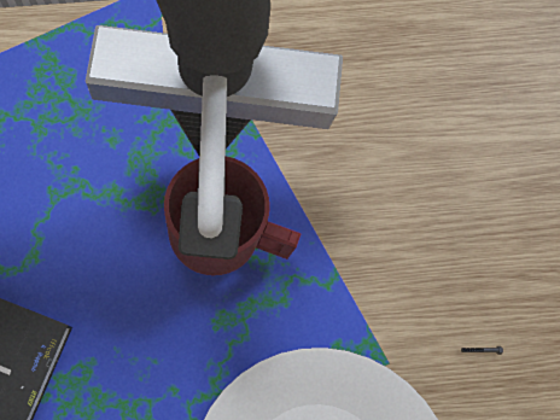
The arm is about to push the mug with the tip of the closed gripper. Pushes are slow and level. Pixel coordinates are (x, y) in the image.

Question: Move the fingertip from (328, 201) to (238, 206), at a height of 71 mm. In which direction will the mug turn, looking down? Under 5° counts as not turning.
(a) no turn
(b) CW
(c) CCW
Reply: a
